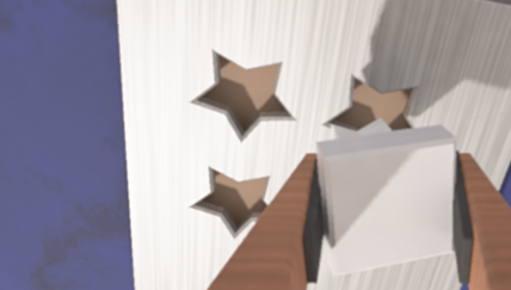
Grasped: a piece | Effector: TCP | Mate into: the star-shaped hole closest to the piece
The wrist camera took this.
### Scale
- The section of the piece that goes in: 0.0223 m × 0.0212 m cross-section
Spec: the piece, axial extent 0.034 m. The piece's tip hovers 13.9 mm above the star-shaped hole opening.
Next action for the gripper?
Tilt the piece's back end 16° left and 13° away from the camera, pivoting on its tip. Turn it 11° clockwise, as seen from its back end. Shift the piece 4.7 mm right and 2.8 mm toward the camera. Then guide it straight in.
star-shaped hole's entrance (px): (376, 119)
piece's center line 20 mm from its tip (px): (377, 183)
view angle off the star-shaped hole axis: 31°
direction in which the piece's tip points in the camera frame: [-0.29, -0.36, 0.89]
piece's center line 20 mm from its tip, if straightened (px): (354, 199)
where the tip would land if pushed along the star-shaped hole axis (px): (360, 126)
